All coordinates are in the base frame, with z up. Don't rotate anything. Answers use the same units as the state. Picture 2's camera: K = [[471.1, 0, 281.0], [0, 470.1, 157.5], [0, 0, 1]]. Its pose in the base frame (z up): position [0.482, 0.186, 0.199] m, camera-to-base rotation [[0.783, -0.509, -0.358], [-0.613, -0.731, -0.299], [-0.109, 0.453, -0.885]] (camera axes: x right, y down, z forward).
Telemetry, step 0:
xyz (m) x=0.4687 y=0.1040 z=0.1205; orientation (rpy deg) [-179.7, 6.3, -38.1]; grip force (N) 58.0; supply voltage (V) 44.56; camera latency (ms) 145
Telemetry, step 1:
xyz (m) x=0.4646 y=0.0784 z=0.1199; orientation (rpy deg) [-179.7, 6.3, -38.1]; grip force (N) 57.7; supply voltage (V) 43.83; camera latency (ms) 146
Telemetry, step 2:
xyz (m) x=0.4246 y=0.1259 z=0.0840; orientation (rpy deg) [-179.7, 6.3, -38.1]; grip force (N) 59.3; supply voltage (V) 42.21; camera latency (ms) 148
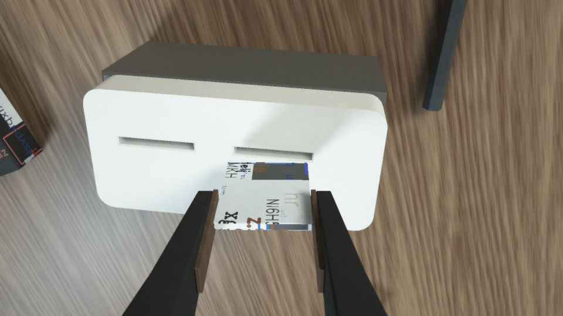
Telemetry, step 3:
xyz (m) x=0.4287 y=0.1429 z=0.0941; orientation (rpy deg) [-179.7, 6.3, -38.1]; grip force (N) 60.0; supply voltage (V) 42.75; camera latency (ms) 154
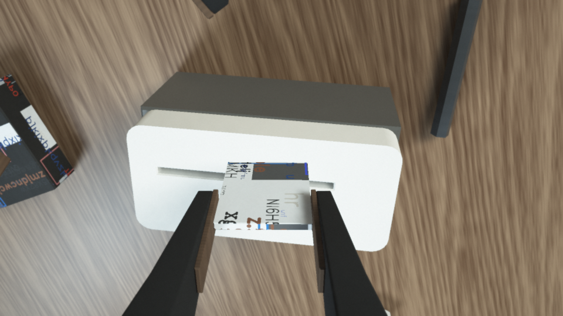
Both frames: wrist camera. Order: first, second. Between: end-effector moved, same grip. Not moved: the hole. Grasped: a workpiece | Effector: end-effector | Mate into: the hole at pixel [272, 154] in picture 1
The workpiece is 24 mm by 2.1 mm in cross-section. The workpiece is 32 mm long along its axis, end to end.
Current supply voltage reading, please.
42.75 V

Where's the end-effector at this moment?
x=0.4287 y=0.1429 z=0.0941
